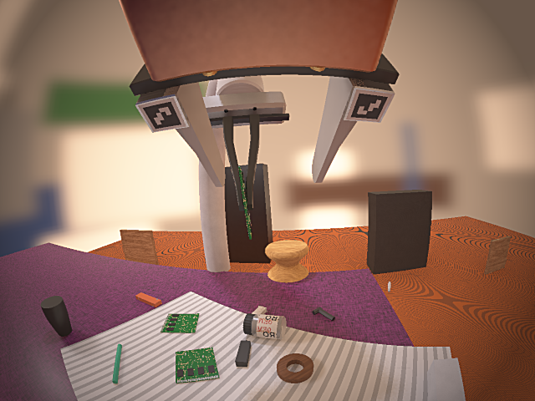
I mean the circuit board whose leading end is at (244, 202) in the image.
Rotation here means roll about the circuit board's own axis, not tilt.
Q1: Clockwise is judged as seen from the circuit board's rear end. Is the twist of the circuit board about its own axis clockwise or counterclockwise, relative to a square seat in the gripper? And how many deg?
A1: clockwise, 4 degrees
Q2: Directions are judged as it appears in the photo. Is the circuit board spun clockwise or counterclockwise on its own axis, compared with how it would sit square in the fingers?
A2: counterclockwise
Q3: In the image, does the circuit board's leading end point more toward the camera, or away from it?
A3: toward
